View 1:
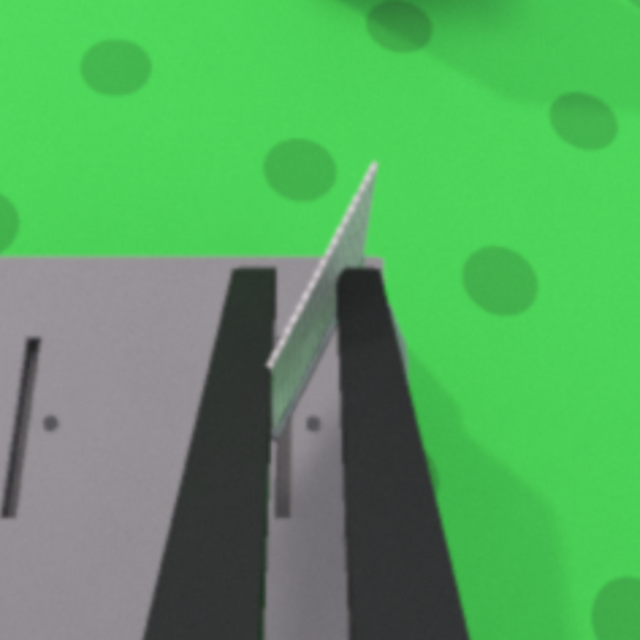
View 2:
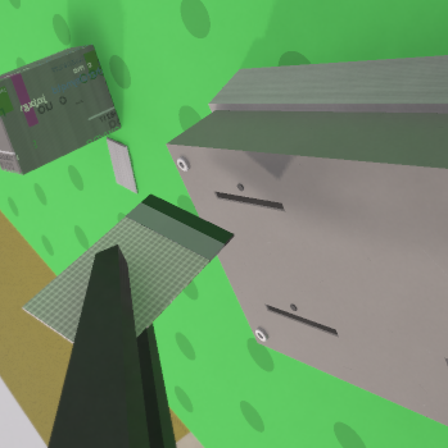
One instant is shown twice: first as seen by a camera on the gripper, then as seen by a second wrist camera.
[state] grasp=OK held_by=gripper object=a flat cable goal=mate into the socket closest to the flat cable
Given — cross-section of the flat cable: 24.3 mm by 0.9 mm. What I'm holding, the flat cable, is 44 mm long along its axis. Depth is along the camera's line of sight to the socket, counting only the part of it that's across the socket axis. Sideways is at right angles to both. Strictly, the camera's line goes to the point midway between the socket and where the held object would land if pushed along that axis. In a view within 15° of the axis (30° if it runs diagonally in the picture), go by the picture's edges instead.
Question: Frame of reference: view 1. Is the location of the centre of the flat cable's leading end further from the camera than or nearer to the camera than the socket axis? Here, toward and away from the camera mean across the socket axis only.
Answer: further
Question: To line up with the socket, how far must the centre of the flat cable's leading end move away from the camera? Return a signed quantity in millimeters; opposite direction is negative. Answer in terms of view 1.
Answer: -3.4
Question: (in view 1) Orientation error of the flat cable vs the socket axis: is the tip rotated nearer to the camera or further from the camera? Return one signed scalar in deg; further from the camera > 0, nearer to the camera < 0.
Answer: 12
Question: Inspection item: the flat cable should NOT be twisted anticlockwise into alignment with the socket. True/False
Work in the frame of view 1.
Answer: False
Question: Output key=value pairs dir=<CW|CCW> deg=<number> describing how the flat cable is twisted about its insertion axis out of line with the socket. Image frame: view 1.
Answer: dir=CW deg=27
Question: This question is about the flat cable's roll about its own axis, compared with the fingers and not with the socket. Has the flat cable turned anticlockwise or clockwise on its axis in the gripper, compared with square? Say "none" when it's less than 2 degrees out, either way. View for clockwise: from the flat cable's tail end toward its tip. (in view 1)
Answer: clockwise
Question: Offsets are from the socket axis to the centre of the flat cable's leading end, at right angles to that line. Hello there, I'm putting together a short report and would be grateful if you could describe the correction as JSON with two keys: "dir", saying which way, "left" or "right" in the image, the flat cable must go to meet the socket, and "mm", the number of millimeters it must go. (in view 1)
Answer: {"dir": "left", "mm": 4.6}
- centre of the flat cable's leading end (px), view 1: (318, 356)
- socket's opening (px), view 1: (284, 424)
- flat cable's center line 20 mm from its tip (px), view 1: (320, 318)
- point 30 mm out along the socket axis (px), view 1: (281, 324)
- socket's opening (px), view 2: (247, 200)
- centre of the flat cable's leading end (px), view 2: (190, 214)
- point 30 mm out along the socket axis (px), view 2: (156, 271)
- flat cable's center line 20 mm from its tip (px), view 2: (138, 264)
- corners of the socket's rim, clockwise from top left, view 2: (214, 192), (281, 203), (284, 210), (217, 198)
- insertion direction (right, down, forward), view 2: [0.76, -0.48, 0.44]
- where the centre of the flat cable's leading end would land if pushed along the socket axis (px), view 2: (231, 183)
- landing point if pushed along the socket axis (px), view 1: (317, 400)
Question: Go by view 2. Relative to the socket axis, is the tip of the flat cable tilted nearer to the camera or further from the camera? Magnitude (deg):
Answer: 11 degrees further
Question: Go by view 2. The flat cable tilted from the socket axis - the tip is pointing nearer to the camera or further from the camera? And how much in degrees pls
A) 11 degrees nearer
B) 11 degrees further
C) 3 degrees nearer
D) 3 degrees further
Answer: B
